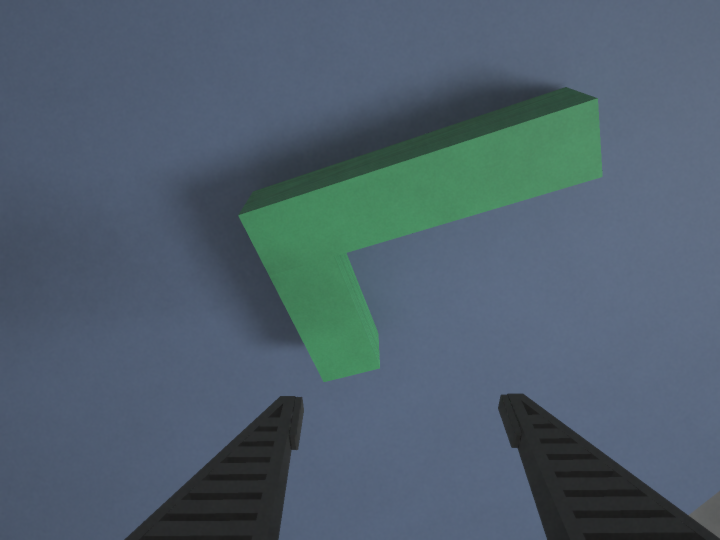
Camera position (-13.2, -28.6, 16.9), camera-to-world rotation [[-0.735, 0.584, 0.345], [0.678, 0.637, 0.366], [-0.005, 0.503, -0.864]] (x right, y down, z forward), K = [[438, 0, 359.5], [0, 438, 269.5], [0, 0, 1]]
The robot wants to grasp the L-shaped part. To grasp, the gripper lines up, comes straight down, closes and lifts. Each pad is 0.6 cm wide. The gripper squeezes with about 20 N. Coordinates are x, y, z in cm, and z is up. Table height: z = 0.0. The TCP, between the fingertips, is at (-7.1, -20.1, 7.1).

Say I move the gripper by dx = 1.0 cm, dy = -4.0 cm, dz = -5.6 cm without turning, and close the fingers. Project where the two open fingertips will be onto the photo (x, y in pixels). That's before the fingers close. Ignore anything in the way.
(229, 255) and (381, 252)

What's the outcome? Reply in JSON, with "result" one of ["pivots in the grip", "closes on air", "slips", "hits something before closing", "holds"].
{"result": "holds"}

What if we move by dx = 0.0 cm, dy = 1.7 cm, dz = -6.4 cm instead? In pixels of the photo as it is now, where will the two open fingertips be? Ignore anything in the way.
(347, 315) and (482, 313)

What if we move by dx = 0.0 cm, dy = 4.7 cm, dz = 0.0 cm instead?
(400, 473) and (574, 471)

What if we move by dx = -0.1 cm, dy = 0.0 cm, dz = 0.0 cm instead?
(305, 401) and (501, 399)

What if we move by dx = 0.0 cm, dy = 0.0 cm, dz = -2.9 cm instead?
(312, 342) and (477, 340)

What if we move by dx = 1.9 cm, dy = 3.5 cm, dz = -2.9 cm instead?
(340, 415) and (488, 413)

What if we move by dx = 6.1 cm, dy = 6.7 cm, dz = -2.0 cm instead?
(323, 510) and (456, 509)

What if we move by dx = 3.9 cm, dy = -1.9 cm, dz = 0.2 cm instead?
(178, 434) and (366, 432)
